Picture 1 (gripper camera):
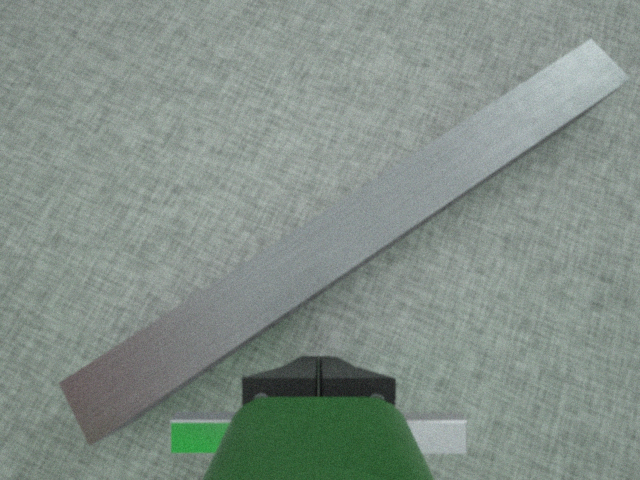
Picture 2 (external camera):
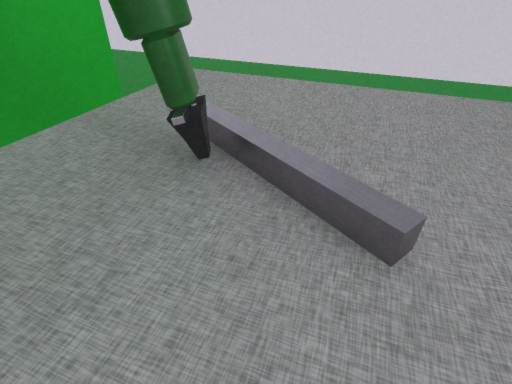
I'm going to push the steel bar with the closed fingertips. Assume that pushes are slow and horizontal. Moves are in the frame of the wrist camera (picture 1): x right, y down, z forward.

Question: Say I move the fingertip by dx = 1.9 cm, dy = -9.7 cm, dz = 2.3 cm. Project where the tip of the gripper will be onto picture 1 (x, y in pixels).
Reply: [356, 163]

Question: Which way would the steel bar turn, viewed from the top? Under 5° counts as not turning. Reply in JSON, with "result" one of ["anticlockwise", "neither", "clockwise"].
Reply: {"result": "clockwise"}

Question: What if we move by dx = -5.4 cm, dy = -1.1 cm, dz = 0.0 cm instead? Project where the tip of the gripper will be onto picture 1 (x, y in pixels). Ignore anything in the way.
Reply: [197, 343]

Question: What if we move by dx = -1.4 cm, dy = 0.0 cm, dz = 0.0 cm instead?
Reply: [287, 368]

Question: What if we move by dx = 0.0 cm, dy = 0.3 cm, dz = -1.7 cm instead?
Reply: [318, 391]
